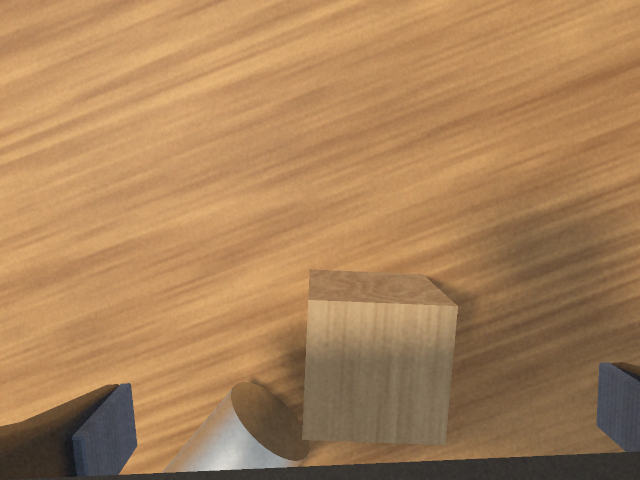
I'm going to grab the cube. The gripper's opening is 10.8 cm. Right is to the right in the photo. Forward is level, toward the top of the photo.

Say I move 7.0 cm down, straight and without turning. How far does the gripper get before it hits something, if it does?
All the way
